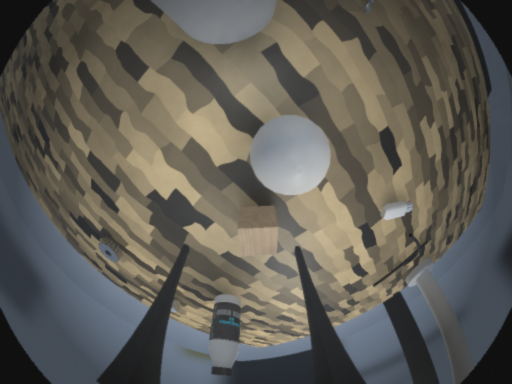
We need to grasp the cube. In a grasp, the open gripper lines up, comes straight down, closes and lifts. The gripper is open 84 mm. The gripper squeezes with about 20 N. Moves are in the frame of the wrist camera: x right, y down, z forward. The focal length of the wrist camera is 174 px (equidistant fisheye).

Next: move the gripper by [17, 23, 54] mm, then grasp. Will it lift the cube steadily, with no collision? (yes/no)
no
